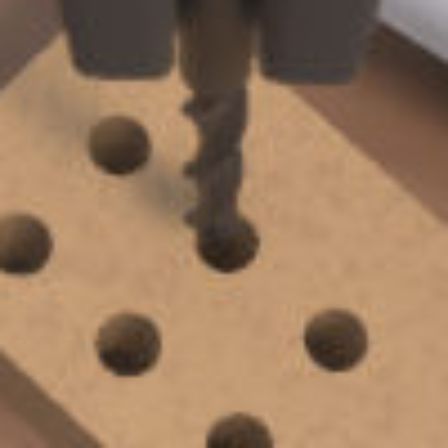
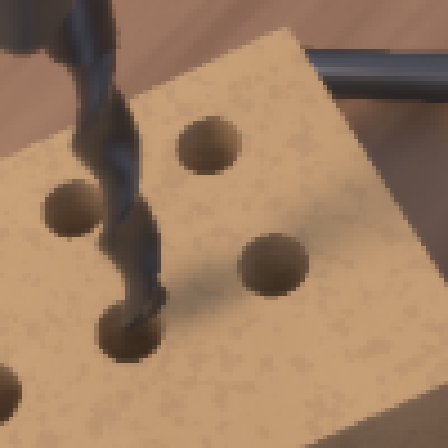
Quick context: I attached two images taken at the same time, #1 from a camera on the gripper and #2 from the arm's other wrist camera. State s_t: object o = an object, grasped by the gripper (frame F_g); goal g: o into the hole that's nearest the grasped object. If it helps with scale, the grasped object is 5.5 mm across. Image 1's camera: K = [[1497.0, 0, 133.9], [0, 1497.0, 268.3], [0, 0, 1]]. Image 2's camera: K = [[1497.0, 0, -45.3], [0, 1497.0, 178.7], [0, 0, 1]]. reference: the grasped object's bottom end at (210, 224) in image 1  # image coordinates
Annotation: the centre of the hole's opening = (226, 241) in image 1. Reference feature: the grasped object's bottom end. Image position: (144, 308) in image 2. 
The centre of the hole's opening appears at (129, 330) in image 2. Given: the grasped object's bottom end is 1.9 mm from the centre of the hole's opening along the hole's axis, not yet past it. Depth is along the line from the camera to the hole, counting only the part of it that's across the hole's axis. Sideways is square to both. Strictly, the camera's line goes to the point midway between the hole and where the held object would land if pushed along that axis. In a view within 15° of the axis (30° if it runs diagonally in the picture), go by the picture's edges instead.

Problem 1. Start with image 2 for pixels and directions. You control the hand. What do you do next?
Tilt the object's tail end 6 degrees left and 5 degrees to the near side, pivoting on its bottom. Move the object 2.1 mm left. Then push it straight in.

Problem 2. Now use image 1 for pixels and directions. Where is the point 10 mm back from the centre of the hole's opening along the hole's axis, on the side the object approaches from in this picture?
(243, 209)

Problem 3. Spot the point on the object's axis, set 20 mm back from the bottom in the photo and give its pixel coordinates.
(213, 149)

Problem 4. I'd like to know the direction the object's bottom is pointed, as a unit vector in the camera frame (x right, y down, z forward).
[0.04, 0.28, 0.96]

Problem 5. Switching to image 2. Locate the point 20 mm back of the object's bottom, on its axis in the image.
(113, 179)

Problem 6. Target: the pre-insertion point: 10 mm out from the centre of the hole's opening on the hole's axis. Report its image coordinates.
(106, 284)

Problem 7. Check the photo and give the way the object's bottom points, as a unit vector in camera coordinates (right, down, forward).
[0.22, 0.58, 0.78]

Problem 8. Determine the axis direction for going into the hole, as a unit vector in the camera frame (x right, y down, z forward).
[0.30, 0.48, 0.83]

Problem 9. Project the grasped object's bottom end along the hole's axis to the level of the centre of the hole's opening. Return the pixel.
(148, 317)

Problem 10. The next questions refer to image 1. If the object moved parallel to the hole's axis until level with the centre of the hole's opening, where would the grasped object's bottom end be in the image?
(207, 230)

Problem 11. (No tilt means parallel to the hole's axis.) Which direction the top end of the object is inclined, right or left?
It is inclined to the left.
